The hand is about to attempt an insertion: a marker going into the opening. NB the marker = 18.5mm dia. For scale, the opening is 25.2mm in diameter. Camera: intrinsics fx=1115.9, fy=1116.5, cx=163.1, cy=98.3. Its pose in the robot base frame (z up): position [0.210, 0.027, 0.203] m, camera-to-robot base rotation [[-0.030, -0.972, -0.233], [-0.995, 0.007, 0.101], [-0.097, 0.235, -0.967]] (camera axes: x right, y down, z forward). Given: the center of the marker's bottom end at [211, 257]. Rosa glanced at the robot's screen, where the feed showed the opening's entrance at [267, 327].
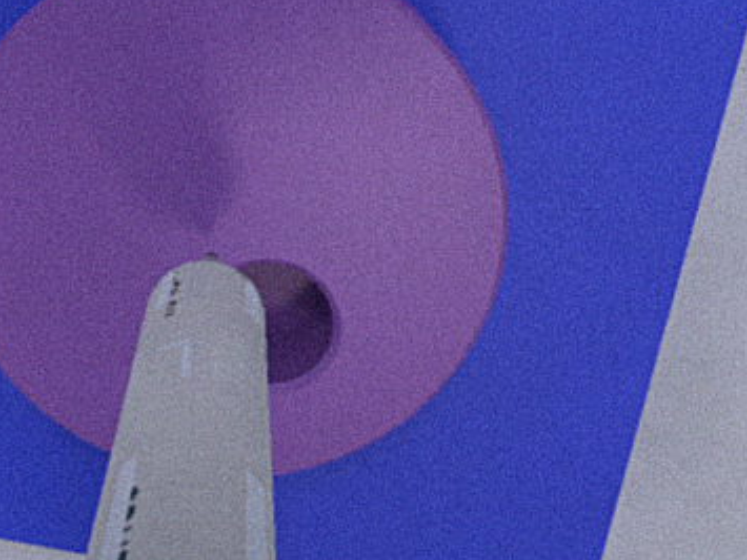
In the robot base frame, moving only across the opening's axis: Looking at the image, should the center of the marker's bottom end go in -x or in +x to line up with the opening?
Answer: -x
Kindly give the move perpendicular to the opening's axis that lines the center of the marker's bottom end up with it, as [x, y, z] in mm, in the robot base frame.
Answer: [-17.4, -10.1, 0.0]
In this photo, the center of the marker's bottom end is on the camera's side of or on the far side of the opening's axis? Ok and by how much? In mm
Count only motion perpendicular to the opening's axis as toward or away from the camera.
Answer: Camera's side, 16.5 mm
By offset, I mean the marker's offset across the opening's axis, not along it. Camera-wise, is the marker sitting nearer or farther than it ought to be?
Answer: nearer
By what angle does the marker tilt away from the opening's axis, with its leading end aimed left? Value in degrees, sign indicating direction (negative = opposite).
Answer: 1
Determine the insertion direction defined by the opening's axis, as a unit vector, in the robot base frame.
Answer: [0.00, 0.00, -1.00]
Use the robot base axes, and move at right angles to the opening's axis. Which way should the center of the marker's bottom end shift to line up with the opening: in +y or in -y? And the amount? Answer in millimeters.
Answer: -y, 10.1 mm
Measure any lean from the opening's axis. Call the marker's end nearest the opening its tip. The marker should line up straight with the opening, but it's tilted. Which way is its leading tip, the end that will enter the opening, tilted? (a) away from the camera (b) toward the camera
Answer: a
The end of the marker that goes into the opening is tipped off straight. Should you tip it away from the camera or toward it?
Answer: toward
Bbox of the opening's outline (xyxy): [202, 266, 334, 387]
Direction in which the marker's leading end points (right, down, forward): [0.07, -0.18, 0.98]
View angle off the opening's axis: 25 degrees
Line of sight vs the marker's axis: 18 degrees
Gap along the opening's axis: 7.7 mm
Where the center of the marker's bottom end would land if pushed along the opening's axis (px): [213, 241]
